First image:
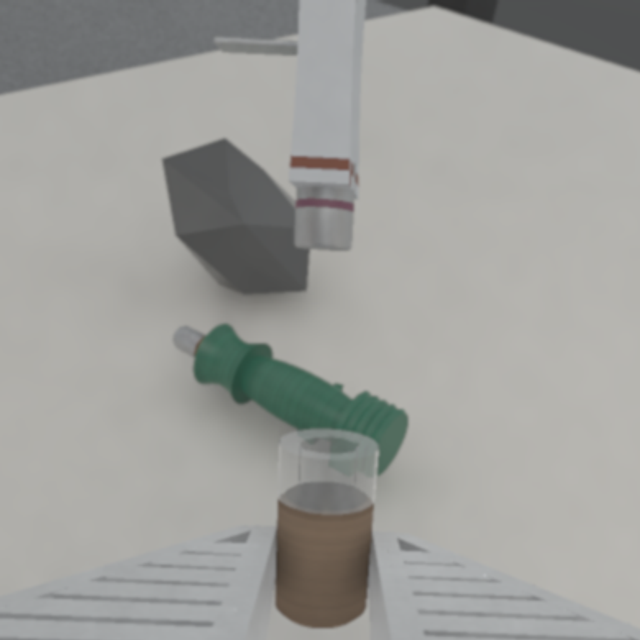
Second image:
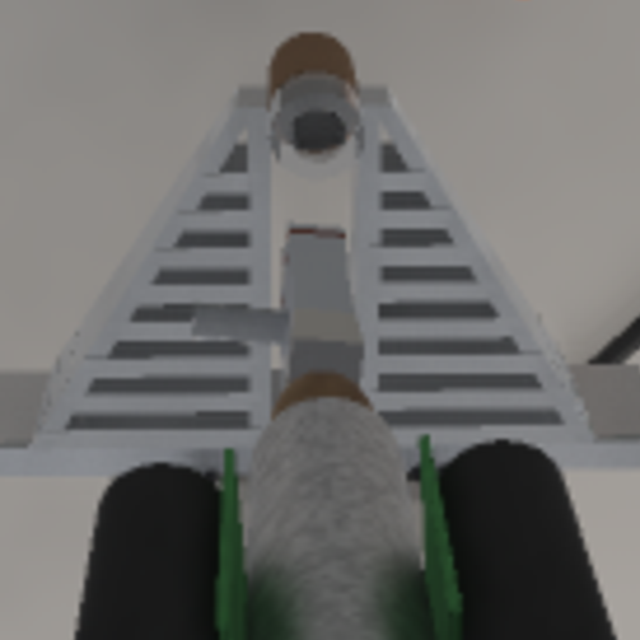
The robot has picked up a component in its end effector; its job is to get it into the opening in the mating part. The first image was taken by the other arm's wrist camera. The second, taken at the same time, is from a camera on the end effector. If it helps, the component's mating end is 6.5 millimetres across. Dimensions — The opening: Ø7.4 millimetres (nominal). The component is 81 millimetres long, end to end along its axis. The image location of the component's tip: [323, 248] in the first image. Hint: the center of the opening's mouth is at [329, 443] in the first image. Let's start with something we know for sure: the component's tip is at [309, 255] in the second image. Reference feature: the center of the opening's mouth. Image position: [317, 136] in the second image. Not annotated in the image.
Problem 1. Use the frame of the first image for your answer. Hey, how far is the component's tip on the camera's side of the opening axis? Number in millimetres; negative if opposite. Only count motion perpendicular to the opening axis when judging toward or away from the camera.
4
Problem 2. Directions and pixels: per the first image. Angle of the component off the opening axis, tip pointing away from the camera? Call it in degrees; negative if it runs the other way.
-8.7
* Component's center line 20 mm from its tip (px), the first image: [331, 54]
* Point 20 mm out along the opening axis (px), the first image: [337, 283]
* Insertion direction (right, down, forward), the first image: [-0.07, 0.93, 0.36]
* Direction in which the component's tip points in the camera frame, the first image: [-0.06, 0.98, 0.21]
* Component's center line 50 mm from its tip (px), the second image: [328, 494]
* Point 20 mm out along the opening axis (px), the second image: [324, 207]
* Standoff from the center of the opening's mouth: 24 mm
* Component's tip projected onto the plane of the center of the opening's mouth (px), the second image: [303, 163]
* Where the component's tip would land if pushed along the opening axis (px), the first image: [314, 452]
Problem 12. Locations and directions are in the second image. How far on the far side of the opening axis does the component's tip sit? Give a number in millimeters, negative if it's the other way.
4
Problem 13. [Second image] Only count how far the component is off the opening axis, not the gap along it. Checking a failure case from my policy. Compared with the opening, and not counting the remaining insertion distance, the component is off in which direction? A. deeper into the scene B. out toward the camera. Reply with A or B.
A
